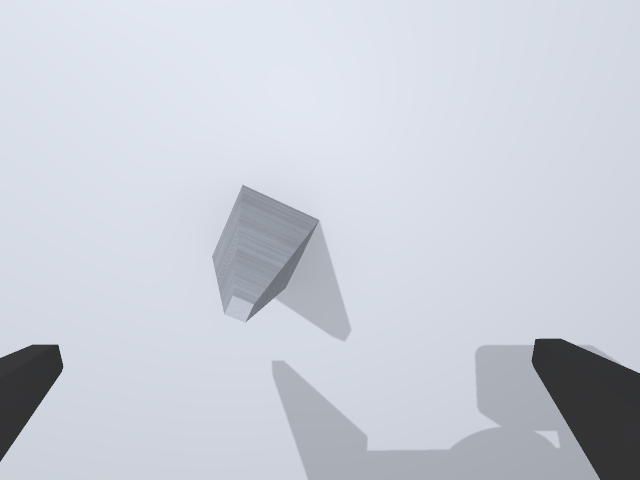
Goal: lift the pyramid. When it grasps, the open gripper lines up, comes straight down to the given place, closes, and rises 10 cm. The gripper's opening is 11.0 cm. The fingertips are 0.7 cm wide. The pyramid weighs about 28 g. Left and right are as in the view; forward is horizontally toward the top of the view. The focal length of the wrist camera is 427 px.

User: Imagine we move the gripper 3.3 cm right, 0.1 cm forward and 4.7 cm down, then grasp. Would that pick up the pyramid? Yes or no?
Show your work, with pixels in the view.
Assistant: Open fingertips: [238, 272] and [565, 269]
Their height above the table: 3.9 cm
Way in: a finger hits the pyramid at [224, 313].
Answer: No

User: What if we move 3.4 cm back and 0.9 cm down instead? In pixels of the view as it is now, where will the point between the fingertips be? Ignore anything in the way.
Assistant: [301, 438]
